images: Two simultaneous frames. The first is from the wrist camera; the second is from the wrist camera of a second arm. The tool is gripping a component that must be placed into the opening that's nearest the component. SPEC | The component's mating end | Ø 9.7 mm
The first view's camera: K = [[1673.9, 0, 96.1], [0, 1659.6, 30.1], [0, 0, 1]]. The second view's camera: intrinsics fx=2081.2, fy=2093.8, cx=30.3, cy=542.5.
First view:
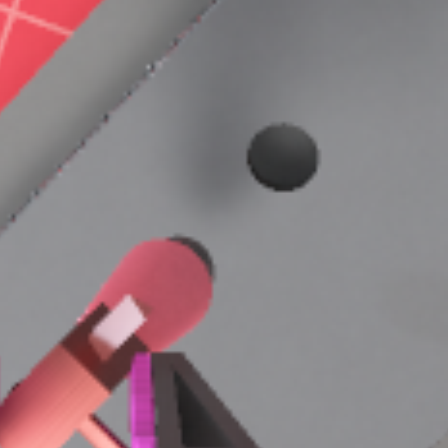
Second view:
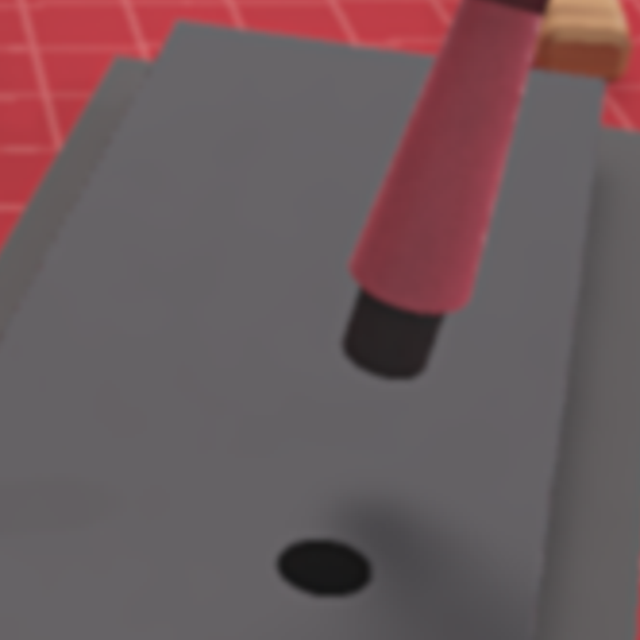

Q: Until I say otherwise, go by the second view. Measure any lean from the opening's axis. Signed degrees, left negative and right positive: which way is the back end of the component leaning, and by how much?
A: +9°
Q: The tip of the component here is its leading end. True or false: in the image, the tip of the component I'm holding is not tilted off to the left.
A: False
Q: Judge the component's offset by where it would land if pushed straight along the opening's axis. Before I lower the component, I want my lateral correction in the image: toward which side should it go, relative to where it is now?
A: The left.
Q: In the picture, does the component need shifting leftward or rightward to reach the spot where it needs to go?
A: It needs shifting leftward.
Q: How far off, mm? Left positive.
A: -2.9 mm
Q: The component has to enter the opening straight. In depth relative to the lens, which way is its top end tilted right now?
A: Away from the lens
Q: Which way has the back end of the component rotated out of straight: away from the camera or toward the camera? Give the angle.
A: Away from the camera, 3°
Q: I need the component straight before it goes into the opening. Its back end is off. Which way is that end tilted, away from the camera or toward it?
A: Away from the camera.
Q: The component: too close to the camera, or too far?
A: Too far
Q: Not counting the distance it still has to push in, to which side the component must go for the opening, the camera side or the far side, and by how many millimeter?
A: To the camera side, 17.9 mm.
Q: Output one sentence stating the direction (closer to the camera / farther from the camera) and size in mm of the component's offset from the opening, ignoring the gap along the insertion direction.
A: The component is 17.9 mm farther from the camera.
